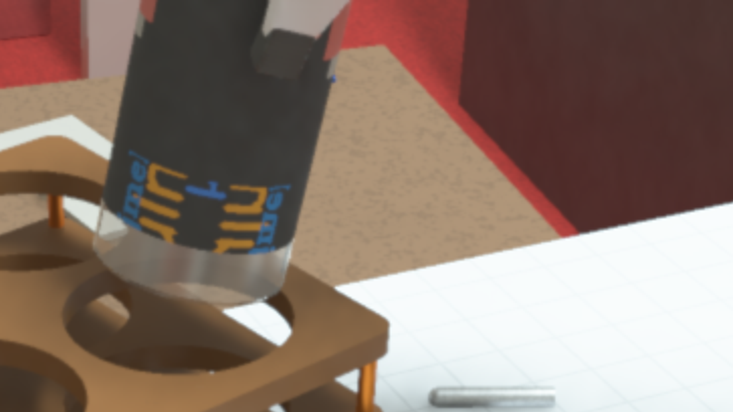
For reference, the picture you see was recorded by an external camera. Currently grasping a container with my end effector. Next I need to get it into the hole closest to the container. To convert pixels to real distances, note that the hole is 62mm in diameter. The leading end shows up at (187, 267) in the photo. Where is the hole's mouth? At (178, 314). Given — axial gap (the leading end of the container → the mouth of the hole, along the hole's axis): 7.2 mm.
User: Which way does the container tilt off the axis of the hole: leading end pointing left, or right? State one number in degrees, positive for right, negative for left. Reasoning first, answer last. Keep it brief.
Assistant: Leading end at (187, 267)
50 mm back along its center line: (226, 89)
If it were straight, that would be at (189, 93)
The difference has a component of 36.7 px right
At about 3.9 px/mm, that's 36.7 / 3.9 = 9.4 mm
Its rear end leans asin(9.4 / 50) = 11° that way, so its leading end points left
=> -11
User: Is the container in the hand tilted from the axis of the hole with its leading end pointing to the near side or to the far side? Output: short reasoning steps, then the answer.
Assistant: If it were straight, the container would be seen about 61° from end-on
It's seen about 69° from end-on
Its rear end leans 69 - 61 = 8° to the far side, so its leading end points to the near side
=> near side
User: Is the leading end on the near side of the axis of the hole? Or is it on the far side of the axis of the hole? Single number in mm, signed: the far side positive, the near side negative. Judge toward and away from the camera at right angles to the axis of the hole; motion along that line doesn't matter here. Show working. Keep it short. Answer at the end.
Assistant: Leading end at (187, 267), hole at (178, 314)
Gap along the axis ≈ 7.2 mm
Pushed straight in, it lands at (186, 291)
Its miss has a component of 23.0 px to the far side
Scale that way ≈ 1.85 px/mm
Offset = 23.0 / 1.85 = 12.4 mm
=> +12.4
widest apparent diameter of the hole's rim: 232 px
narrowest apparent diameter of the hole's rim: 116 px
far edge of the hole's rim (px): (179, 258)
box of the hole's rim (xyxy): [61, 258, 294, 374]
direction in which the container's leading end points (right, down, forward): [-0.20, 0.85, 0.49]
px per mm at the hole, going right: 3.8
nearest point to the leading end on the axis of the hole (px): (178, 290)
